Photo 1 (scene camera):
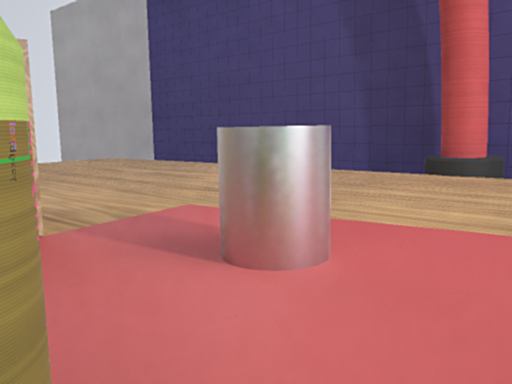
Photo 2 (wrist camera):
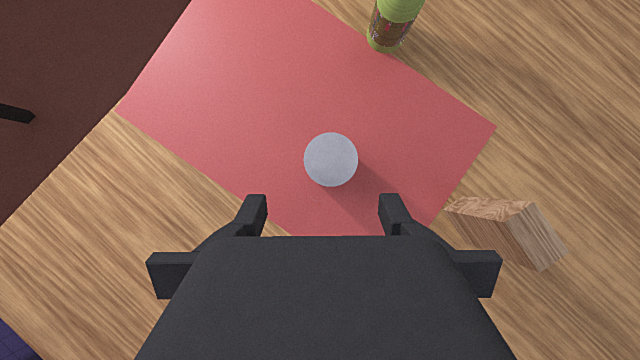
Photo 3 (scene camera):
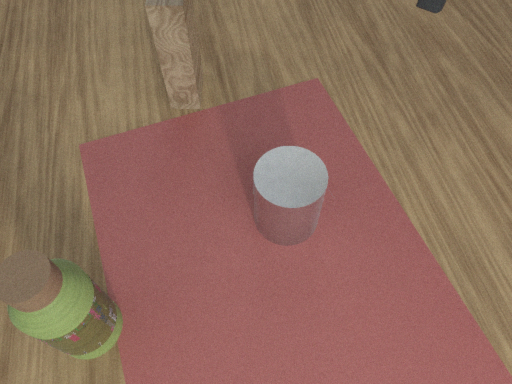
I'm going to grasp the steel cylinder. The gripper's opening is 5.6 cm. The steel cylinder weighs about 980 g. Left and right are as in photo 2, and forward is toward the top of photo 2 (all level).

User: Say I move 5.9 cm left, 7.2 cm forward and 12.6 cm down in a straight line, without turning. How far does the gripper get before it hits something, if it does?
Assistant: All the way
